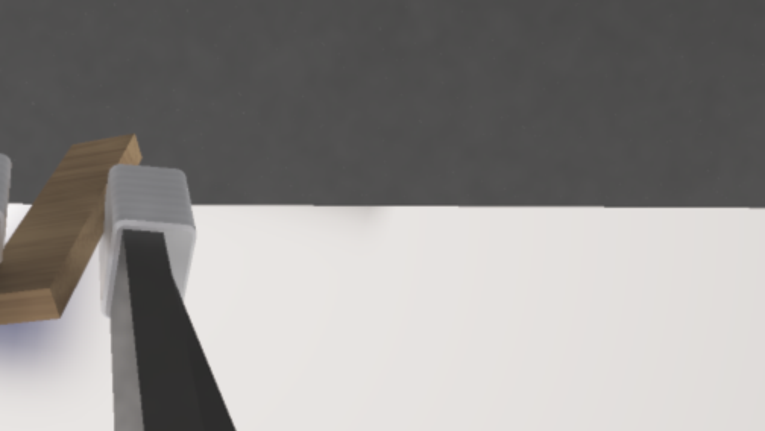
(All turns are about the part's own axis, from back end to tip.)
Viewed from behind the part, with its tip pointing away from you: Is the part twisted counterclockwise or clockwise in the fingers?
Counterclockwise

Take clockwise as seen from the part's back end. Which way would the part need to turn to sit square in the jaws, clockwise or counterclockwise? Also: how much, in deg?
Clockwise, 23°
